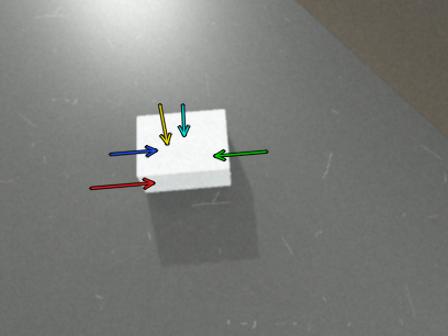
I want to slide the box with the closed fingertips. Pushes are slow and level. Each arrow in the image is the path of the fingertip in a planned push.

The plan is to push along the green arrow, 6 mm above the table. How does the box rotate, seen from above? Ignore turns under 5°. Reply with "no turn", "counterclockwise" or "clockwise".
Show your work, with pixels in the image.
The push goes from (266, 151) to (215, 156).
In the image, it goes mostly left.
The center of mass is at (184, 151). Projected to the push's height, it's at (186, 157).
The push's line passes through the center of mass.
Pushing left, through the center of mass, slides it with almost no turn.
Answer: no turn
